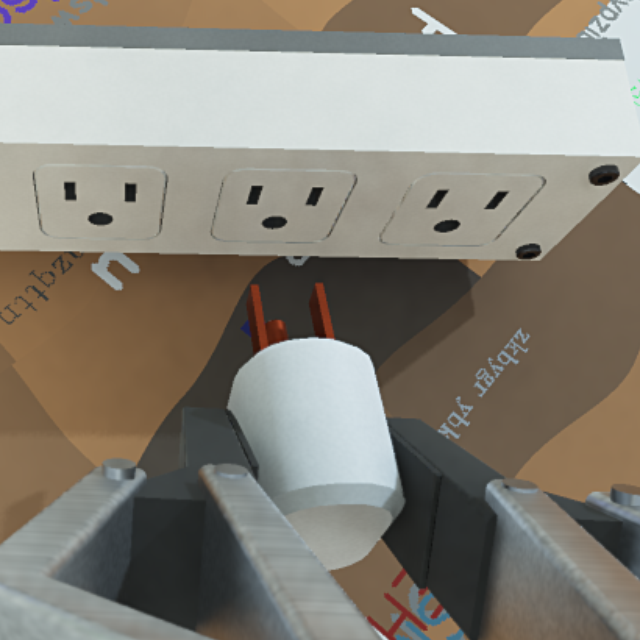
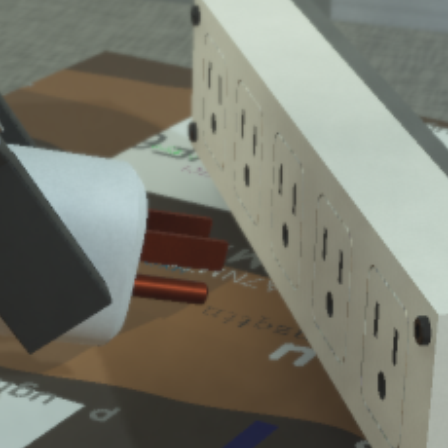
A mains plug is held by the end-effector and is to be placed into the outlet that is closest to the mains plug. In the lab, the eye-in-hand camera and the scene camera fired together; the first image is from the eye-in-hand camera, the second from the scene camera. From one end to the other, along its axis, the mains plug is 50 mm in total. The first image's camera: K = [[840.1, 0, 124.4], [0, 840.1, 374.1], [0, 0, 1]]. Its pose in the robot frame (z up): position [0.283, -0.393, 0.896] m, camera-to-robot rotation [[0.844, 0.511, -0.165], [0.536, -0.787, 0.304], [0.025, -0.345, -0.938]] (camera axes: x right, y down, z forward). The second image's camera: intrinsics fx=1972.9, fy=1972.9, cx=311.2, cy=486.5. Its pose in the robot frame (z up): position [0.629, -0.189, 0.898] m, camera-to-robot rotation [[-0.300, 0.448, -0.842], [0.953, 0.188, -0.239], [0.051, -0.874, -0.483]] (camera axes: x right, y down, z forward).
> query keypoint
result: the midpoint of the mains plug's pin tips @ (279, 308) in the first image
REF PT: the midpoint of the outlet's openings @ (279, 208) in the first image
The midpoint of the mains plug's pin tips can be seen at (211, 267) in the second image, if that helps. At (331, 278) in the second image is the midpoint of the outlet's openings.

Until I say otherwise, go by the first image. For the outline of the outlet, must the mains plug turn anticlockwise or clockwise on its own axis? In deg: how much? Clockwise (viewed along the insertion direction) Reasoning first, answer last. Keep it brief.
Across its tip, its midline runs from (244, 308) to (313, 307)
Matched to the outlet, that would run from (244, 308) to (313, 307)
So it's rolled about 0°
Final answer: 0°
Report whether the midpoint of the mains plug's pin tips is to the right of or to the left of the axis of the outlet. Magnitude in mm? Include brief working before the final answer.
Tip at (279, 308), outlet at (279, 208)
Gap along the axis ≈ 25.1 mm
Pushed straight in, it lands at (272, 201)
Its miss has a component of 6.6 px to the left
Scale that way ≈ 4.73 px/mm
Offset = 6.6 / 4.73 = 1.4 mm
Final answer: 1.4 mm left
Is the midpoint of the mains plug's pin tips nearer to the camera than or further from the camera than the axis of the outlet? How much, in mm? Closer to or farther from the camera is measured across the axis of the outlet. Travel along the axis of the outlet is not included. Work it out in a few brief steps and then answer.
The first image: tip at (279, 308), outlet at (279, 208)
The second image: tip at (211, 267), outlet at (331, 278)
Let g be the gap along the axis, d the offset away from the first image's camera, and s the offset to the right in the first image
s ≈ -1.4 mm
In the first image it looks 19.8 mm out along the axis: 0.86 g + 0.51 d = 19.8
In the second image it looks -3.5 mm across the axis (down is positive): 0.98 d + 0.19 s = -3.5
Solving: g = 25.0 mm, d = -3.3 mm
Final answer: 3.3 mm nearer
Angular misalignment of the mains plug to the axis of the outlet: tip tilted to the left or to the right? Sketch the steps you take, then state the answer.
Tip at (279, 308)
50 mm back along its center line: (320, 541)
If it were straight, that would be at (294, 556)
The difference has a component of 26.7 px to the right
At about 5.75 px/mm, that's 26.7 / 5.75 = 4.6 mm
Its tail end leans asin(4.6 / 50) = 5° that way, so its tip points to the left
Final answer: Left
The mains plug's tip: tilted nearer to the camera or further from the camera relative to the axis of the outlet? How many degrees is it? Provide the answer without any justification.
11° further
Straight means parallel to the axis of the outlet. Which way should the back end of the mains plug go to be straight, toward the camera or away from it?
Away from the camera, by 11°.
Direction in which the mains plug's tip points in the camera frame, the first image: [-0.05, -0.85, 0.53]
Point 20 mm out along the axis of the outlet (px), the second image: (237, 283)
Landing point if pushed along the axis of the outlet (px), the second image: (329, 261)
